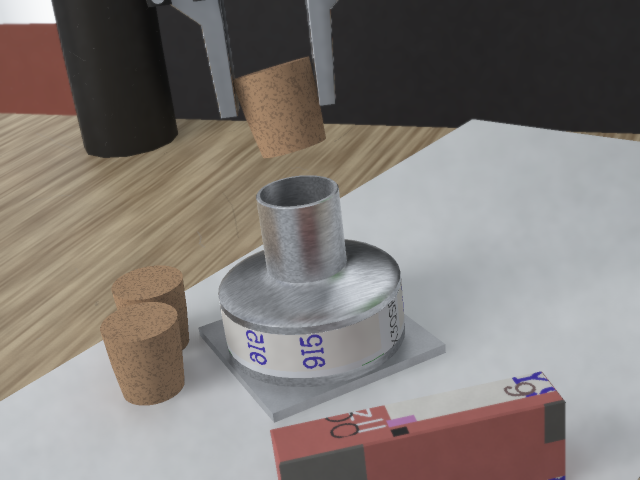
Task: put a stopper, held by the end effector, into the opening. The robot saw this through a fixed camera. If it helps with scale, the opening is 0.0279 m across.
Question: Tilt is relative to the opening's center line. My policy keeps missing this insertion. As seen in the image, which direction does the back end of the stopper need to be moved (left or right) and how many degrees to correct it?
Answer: Right, 9 degrees
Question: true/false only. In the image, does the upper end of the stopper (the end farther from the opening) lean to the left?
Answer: true
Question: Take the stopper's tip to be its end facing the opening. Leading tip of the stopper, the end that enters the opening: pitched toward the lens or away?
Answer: Toward the lens
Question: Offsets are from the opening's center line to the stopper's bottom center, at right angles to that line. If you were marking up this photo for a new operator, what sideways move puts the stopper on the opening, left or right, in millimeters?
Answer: Left, 1 mm
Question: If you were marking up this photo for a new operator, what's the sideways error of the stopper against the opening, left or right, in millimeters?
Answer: Right, 1 mm
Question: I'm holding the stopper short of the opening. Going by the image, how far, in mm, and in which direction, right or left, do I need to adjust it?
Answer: 1 mm, left
